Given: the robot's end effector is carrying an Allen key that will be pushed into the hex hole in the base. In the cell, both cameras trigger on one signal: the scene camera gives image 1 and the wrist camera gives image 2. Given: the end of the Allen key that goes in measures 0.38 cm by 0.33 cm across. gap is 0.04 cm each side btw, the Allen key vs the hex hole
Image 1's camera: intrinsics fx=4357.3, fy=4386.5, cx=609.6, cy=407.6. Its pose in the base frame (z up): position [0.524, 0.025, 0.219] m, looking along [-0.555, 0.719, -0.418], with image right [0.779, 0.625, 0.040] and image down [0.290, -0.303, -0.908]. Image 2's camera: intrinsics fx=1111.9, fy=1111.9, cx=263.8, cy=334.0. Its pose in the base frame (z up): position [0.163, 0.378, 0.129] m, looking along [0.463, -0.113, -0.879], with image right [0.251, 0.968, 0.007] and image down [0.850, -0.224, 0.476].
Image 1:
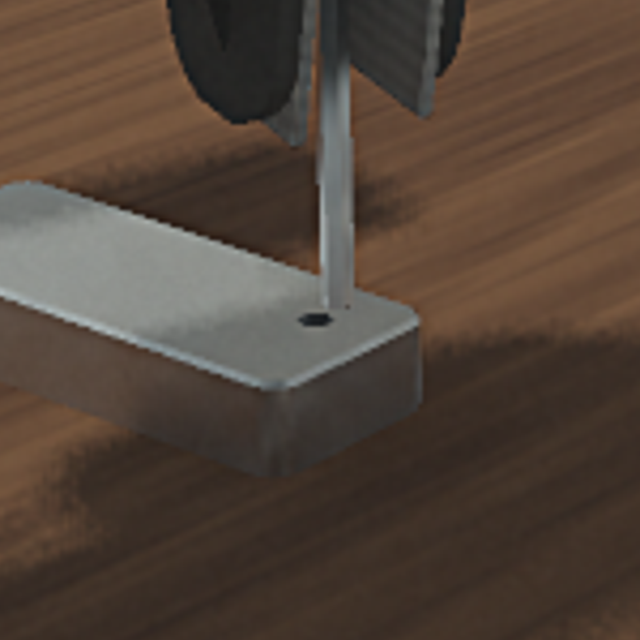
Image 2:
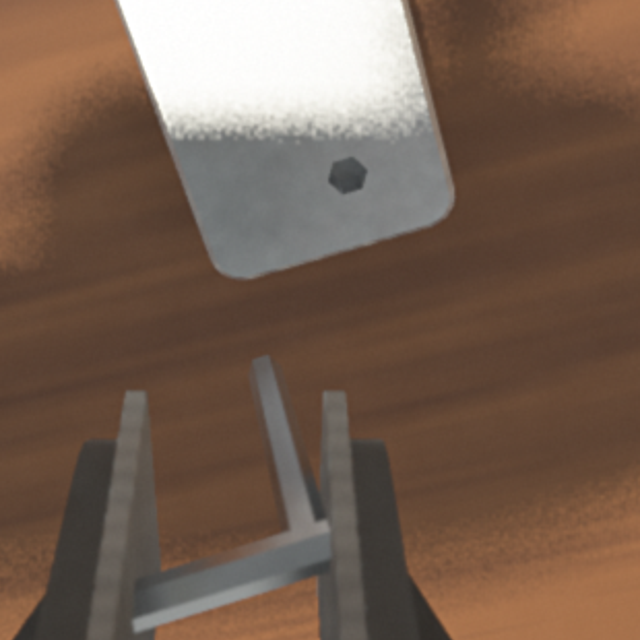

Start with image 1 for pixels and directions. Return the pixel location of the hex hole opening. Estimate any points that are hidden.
(315, 319)
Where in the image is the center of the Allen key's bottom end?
(338, 307)
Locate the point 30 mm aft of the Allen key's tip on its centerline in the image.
(331, 41)
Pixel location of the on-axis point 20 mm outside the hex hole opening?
(317, 161)
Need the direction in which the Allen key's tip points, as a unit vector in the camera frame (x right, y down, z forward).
[0.01, 0.97, 0.23]
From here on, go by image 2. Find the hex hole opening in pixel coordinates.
(347, 175)
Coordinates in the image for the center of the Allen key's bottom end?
(264, 369)
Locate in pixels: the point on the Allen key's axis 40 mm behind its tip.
(308, 542)
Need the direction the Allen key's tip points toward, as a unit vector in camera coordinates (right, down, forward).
[-0.08, -0.30, 0.95]
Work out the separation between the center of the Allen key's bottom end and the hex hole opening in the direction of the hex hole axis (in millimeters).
11 mm
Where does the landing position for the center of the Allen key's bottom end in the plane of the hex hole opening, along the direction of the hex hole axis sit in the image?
(263, 324)
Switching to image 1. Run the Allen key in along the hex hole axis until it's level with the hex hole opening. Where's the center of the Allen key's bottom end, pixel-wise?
(337, 393)
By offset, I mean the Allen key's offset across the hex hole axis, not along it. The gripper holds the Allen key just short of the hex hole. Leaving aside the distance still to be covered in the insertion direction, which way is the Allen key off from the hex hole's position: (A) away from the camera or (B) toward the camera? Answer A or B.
B
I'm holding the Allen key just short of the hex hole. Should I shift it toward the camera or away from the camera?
I should shift it away from the camera.
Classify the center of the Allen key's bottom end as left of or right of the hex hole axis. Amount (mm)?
right, 3 mm
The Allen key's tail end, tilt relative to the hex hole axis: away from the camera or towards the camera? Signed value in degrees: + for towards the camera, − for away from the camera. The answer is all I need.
-11
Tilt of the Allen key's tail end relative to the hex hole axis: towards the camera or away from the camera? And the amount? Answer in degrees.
away, 11°
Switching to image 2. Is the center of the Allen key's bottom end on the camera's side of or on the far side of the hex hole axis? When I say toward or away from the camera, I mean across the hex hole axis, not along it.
far side
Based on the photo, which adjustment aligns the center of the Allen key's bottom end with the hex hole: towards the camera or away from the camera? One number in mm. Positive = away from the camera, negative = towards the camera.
-18
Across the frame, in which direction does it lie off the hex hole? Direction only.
left
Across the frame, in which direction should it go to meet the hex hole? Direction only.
right
